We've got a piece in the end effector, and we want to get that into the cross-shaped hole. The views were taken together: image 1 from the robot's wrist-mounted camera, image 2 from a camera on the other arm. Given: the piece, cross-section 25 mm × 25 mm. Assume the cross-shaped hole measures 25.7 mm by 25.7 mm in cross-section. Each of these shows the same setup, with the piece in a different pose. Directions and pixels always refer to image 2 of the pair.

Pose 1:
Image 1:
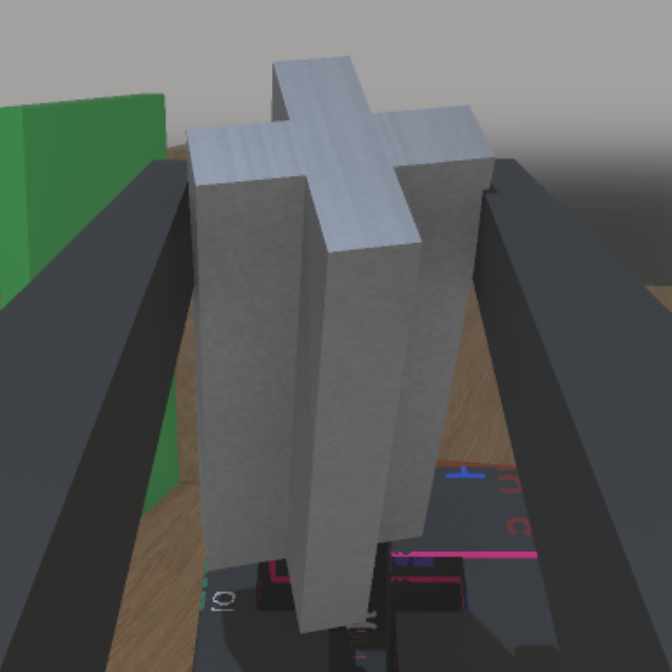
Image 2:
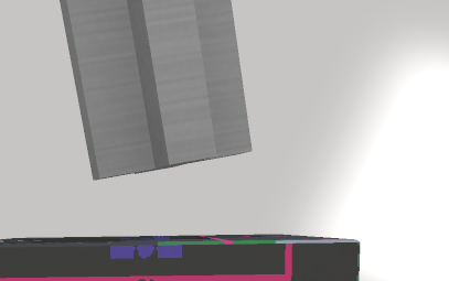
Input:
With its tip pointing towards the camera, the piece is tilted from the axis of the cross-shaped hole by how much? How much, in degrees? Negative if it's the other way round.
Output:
-4
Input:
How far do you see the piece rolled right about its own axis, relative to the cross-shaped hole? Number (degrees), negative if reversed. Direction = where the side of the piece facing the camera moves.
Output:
12
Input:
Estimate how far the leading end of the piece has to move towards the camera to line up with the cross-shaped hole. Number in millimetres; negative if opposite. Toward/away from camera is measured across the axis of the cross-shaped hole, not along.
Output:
6.0
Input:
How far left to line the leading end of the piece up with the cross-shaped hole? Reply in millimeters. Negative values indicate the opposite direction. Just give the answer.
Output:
-1.2
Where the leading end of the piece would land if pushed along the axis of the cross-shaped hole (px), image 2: (172, 236)

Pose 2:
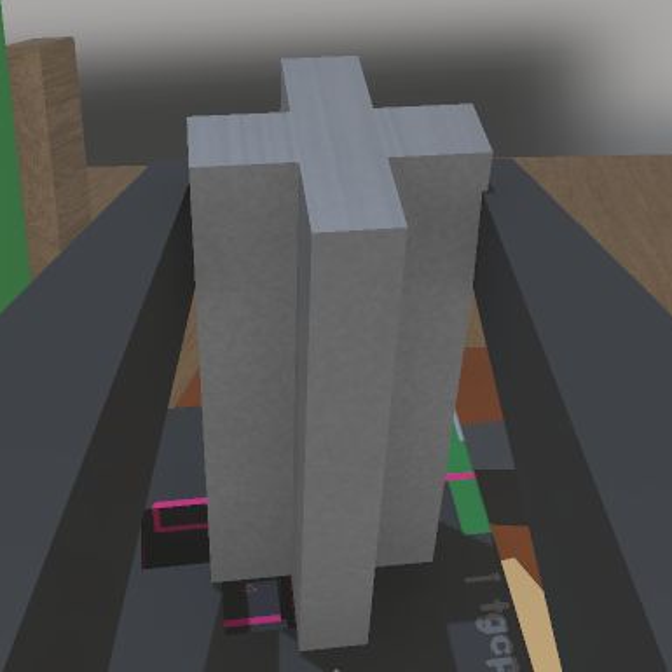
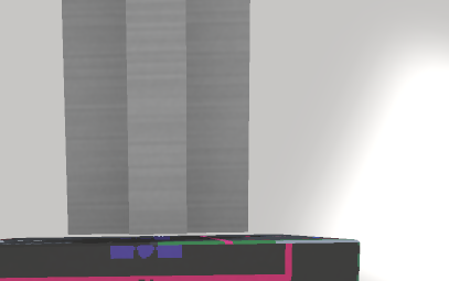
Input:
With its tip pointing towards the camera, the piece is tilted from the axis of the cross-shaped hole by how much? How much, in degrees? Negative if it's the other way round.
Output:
0
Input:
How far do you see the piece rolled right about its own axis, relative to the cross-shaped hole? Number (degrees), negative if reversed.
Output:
-1
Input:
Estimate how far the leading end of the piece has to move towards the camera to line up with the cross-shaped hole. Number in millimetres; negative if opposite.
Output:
-7.6
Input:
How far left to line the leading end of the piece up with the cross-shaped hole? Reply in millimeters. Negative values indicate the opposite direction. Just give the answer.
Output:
-3.3
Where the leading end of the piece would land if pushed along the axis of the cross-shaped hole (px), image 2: (157, 238)

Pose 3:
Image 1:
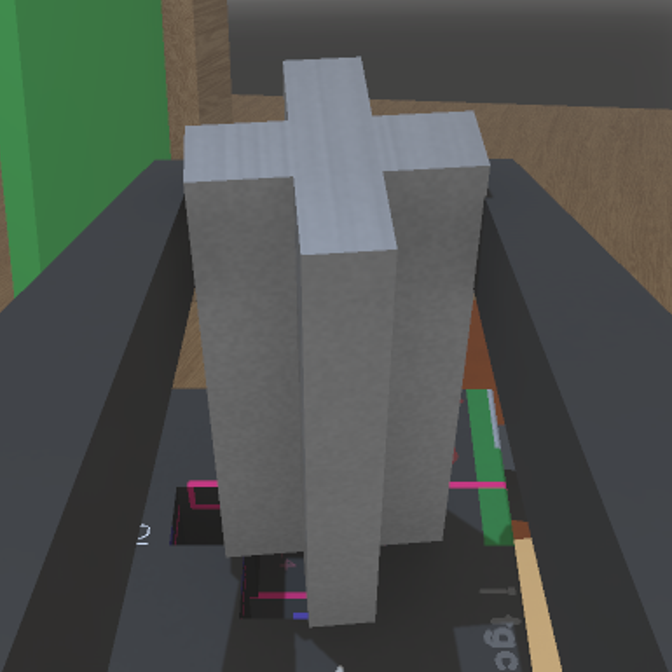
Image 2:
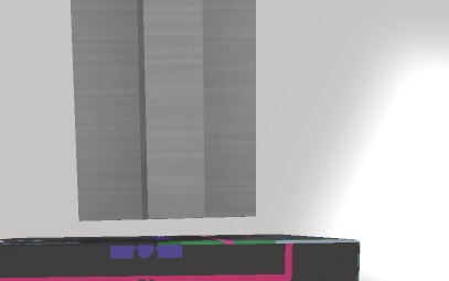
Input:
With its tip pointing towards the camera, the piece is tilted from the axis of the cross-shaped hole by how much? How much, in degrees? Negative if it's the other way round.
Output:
0
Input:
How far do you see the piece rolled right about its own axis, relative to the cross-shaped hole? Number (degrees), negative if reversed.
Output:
5
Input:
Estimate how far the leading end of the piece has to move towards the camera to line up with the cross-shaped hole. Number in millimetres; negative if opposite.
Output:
-6.5
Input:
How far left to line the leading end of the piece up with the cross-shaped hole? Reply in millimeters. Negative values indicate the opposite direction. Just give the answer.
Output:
-2.1
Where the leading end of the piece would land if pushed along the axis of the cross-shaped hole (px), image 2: (165, 238)
